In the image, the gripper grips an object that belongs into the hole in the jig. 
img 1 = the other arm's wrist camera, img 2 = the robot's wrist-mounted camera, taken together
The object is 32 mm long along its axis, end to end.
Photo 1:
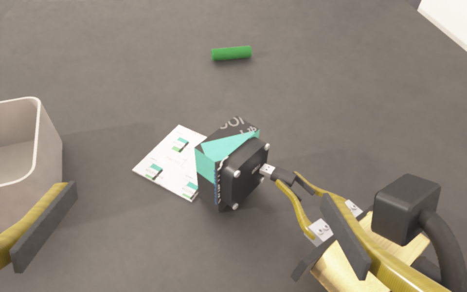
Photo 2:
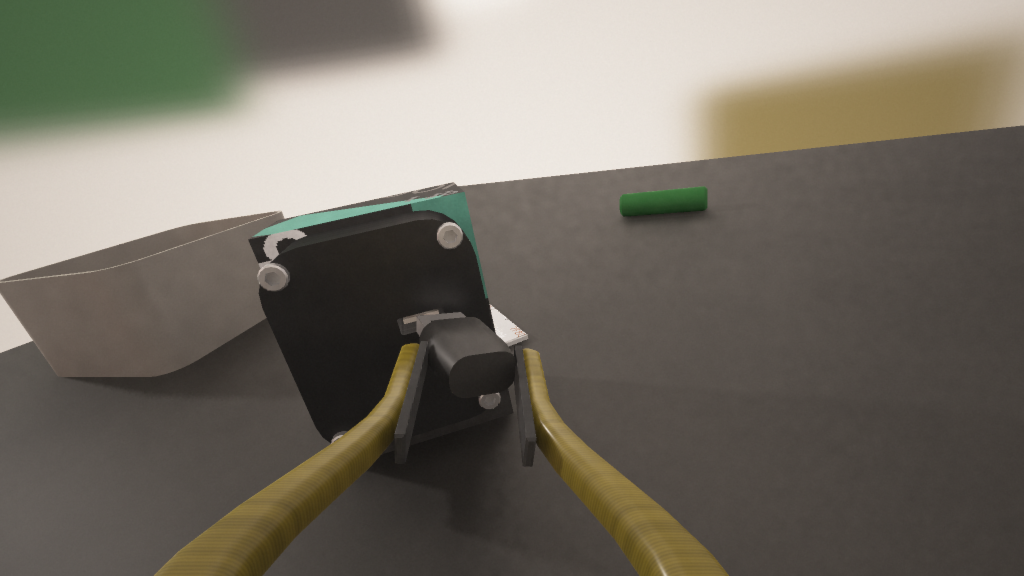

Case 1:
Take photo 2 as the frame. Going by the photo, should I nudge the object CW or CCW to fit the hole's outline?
Nudge it 15° CCW.
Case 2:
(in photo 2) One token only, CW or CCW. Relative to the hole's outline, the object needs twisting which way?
CCW
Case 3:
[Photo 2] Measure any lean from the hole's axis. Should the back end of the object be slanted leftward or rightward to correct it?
It should be slanted leftward.
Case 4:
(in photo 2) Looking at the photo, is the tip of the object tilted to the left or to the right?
To the left.
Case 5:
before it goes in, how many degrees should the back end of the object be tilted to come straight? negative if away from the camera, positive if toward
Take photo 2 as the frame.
-3°
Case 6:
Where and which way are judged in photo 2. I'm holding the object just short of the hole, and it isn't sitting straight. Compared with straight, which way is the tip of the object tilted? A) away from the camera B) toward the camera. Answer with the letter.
A
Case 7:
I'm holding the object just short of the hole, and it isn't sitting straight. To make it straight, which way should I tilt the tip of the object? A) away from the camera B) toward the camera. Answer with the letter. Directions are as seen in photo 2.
B
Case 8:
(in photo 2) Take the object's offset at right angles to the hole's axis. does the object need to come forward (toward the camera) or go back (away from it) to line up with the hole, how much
back, 0.7 mm
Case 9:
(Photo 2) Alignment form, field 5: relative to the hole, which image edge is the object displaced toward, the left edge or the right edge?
Right edge
